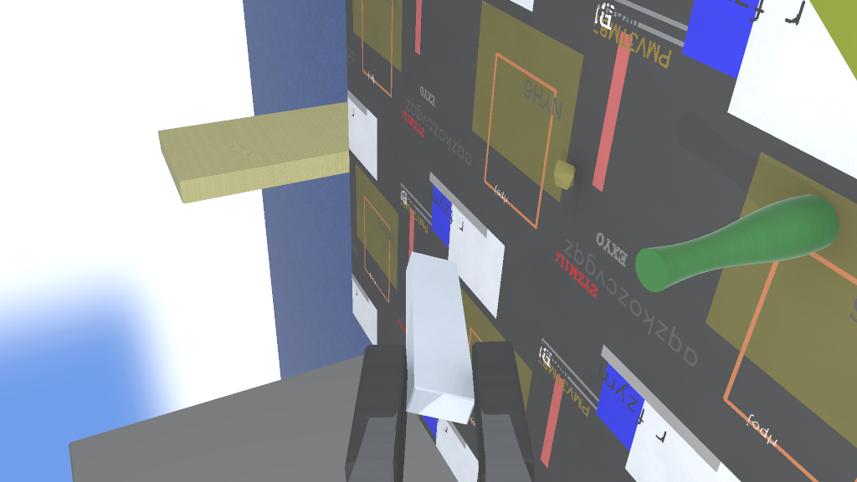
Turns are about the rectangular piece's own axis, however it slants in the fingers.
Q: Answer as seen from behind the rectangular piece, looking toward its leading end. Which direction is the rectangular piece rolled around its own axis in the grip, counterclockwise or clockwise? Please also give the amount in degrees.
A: 18.2° clockwise
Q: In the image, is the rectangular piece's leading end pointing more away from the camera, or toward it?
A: away
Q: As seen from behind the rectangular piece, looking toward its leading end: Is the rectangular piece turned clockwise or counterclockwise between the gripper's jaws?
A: clockwise
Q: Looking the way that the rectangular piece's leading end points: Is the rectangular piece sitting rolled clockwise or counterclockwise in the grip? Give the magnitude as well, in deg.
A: 18.2° clockwise
